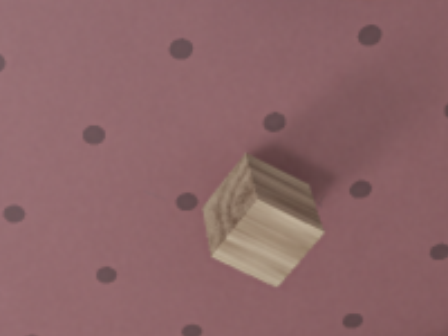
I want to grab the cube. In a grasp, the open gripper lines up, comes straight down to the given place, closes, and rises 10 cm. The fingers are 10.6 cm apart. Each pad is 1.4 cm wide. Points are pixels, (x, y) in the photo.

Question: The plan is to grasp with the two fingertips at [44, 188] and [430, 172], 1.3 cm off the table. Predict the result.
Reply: A finger catches its edge, and pushes it aside.
